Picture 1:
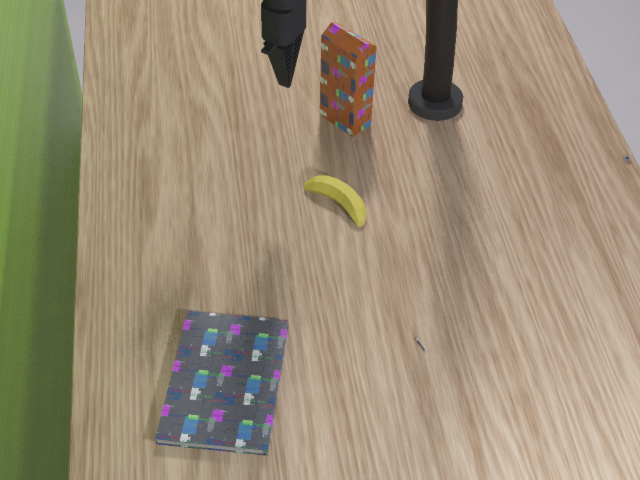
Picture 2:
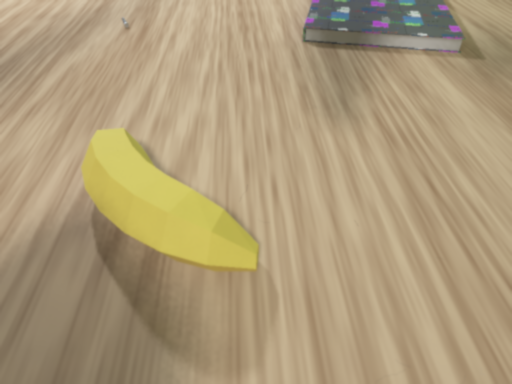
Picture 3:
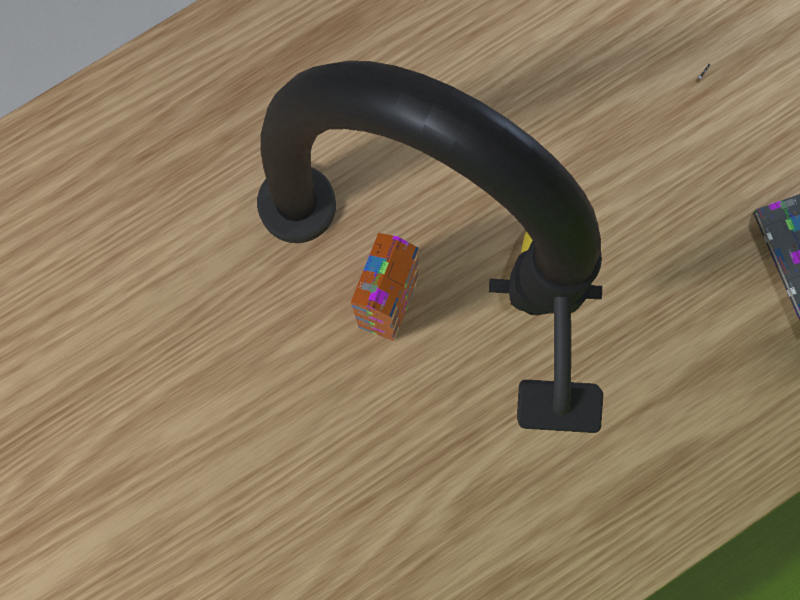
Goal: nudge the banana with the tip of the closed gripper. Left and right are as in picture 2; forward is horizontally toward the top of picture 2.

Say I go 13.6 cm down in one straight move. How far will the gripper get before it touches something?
All the way
